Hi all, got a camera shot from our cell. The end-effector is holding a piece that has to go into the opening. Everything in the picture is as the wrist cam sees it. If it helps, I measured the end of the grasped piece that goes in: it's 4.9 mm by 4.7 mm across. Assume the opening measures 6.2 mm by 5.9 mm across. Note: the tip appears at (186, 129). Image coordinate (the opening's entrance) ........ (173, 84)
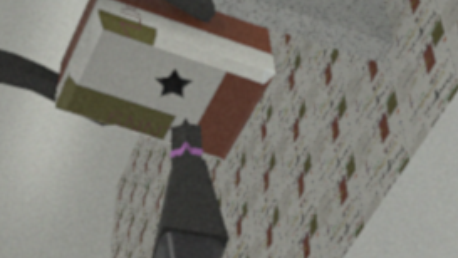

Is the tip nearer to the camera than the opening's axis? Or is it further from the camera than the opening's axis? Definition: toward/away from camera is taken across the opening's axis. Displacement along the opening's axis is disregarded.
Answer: nearer
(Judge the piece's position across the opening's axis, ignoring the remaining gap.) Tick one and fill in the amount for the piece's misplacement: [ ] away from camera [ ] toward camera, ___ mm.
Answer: Toward camera, 5 mm
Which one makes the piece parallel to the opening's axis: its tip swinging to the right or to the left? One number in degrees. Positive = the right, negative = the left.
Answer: -0.4
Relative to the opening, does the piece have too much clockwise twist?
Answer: No.
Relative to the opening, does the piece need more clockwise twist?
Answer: Yes.
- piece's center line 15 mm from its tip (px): (187, 193)
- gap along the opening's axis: 18 mm
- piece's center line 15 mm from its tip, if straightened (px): (188, 193)
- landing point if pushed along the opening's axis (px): (184, 62)
